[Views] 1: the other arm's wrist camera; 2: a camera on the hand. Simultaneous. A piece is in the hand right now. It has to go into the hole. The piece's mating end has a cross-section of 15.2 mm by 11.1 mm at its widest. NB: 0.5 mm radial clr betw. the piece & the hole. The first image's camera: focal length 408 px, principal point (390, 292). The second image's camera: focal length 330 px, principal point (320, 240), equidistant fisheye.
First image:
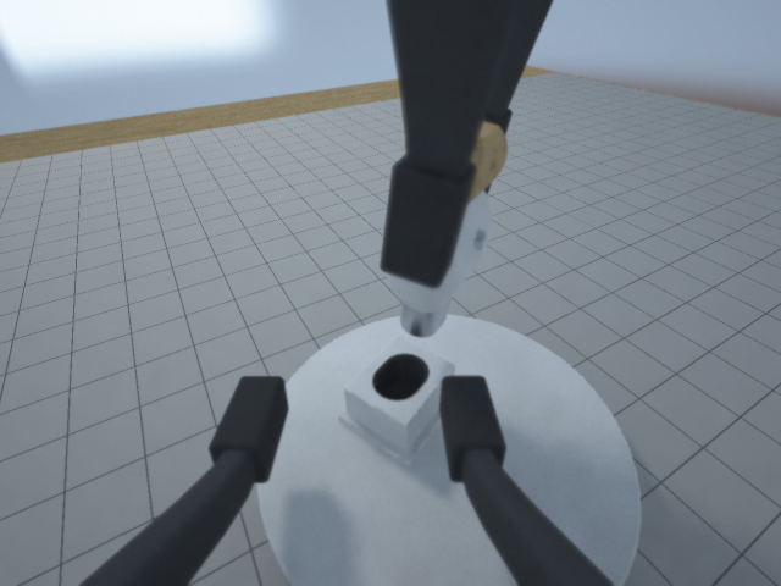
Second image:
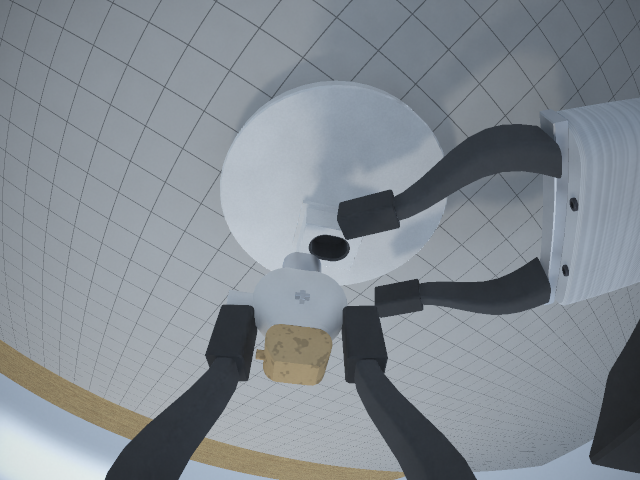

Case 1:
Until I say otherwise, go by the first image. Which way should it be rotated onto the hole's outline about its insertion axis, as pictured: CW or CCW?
CW
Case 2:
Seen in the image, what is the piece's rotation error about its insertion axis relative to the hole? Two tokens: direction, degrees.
anticlockwise 5
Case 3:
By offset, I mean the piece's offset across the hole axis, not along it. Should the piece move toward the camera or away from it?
toward
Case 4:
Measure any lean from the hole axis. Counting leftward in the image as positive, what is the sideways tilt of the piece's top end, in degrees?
-8°
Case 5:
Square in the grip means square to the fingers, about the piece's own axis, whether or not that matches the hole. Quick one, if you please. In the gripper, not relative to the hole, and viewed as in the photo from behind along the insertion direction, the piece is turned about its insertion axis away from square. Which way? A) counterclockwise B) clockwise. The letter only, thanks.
B
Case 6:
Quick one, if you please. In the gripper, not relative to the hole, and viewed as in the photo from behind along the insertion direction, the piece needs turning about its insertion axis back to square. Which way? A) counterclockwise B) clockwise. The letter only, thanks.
A
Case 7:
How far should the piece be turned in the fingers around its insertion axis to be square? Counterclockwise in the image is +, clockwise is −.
9°
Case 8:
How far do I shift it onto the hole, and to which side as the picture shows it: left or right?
5.8 mm to the left
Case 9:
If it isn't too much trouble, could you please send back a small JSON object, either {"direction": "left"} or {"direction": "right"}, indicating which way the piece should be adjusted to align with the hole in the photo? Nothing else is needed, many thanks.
{"direction": "left"}
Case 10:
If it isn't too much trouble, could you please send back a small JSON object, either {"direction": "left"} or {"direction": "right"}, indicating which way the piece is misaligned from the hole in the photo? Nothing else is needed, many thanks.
{"direction": "right"}
